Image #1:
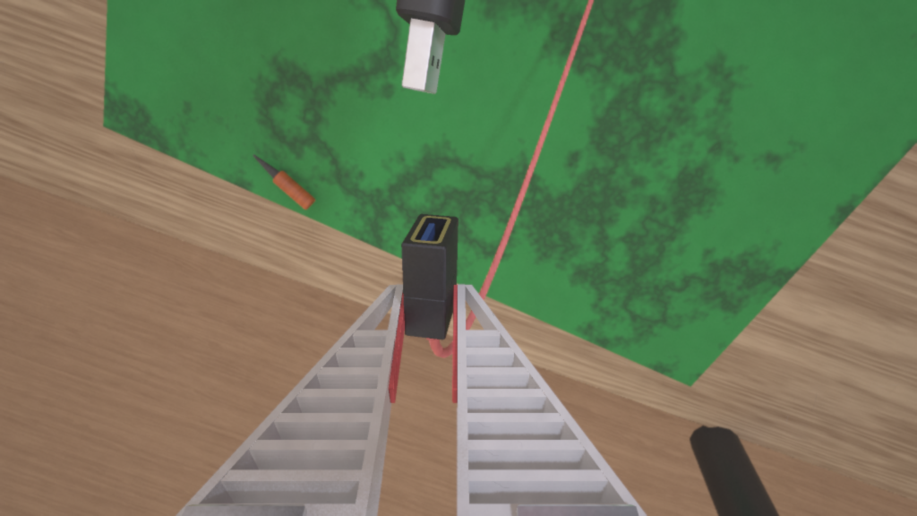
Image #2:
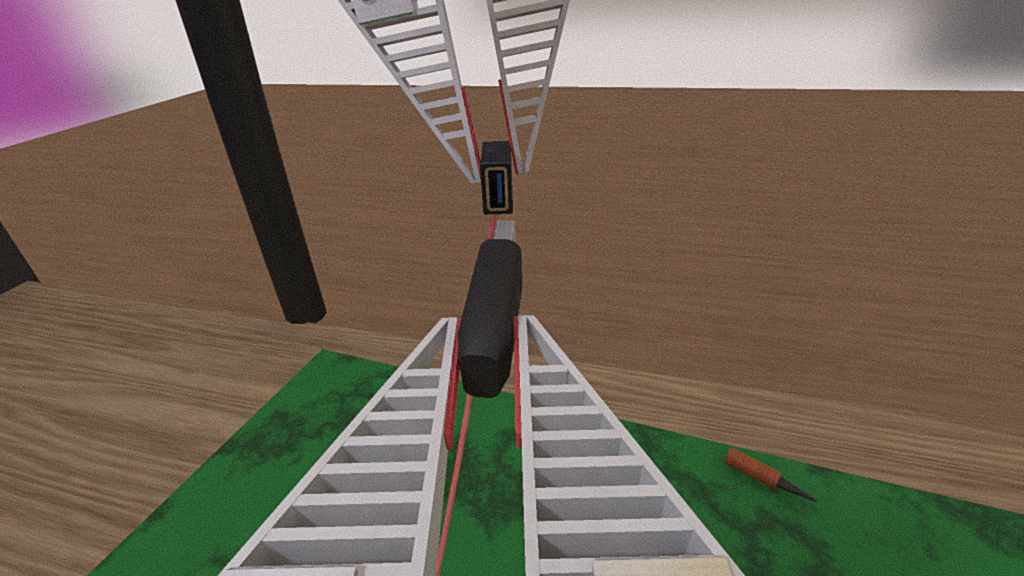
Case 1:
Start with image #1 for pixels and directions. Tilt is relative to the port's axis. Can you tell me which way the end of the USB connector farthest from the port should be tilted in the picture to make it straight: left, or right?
Left
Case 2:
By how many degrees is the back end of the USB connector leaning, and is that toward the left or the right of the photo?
10°, toward the right.
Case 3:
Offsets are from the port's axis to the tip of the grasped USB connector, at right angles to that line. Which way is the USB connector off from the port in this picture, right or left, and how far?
Left, 2 mm
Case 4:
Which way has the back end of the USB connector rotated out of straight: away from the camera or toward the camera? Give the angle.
Away from the camera, 9°
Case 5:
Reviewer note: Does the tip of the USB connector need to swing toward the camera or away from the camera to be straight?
The tip needs to swing 9° away from the camera.
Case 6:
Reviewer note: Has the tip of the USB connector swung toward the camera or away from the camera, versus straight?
The tip has swung 9° toward the camera.
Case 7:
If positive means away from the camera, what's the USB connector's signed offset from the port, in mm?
+4 mm
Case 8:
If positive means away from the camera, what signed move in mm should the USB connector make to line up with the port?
-4 mm
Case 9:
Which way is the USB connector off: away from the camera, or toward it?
away
